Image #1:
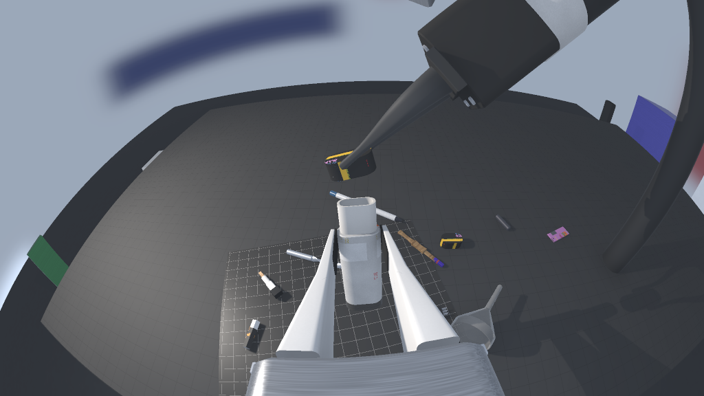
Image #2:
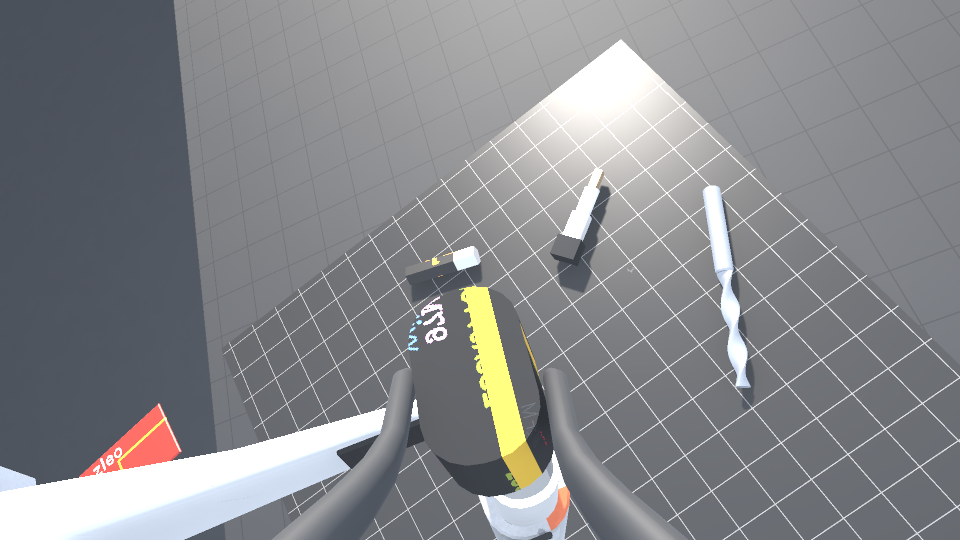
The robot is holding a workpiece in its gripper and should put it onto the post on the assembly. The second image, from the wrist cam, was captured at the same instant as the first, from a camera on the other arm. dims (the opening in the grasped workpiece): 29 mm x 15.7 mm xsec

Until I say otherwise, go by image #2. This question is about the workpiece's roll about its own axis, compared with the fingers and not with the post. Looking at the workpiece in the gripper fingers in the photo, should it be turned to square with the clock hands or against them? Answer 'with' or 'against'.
with

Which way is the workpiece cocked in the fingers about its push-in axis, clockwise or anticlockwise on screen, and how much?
anticlockwise, 11°

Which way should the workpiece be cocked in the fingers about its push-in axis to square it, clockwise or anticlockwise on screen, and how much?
clockwise, 11°

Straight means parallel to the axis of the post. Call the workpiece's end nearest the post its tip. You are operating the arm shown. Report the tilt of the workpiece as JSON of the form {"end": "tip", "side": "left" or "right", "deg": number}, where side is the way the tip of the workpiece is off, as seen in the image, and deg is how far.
{"end": "tip", "side": "right", "deg": 8}

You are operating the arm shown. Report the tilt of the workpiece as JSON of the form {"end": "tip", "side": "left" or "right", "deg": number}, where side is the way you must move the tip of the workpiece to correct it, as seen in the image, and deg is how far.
{"end": "tip", "side": "left", "deg": 8}

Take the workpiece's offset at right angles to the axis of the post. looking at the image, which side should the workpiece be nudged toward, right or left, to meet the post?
right

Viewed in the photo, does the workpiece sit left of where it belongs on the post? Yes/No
Yes

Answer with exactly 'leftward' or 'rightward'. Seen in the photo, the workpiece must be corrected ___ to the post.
rightward

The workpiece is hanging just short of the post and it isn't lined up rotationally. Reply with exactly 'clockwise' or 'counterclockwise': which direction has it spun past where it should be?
clockwise

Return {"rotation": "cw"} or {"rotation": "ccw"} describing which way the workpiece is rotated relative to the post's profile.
{"rotation": "cw"}

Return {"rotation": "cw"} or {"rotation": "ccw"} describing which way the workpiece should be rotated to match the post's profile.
{"rotation": "ccw"}

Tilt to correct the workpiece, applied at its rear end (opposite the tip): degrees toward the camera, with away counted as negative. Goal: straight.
11°

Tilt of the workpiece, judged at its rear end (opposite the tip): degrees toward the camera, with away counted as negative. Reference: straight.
-11°
